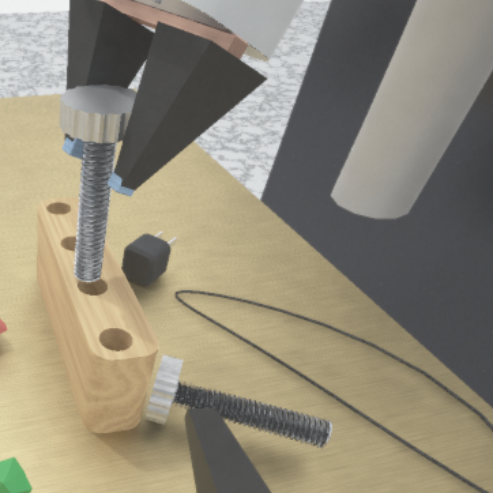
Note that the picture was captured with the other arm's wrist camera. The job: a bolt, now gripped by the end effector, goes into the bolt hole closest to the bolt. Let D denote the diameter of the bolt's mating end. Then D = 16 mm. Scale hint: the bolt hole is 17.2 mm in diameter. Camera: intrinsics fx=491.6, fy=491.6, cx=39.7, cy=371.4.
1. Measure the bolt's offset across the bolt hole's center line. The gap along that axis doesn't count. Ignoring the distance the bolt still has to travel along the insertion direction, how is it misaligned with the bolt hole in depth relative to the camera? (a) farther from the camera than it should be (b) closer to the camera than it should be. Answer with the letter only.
a
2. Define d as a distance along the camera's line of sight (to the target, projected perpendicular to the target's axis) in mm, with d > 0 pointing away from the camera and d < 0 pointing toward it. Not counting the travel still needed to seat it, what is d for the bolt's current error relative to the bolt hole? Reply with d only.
5
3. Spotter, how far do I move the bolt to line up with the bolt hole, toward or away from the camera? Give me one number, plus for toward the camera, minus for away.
+5 mm
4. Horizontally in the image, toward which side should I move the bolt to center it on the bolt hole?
The right.
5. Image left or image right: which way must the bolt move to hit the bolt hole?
Image right
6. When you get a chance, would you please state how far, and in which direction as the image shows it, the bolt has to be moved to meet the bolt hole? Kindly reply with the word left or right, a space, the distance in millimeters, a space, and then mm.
right 4 mm
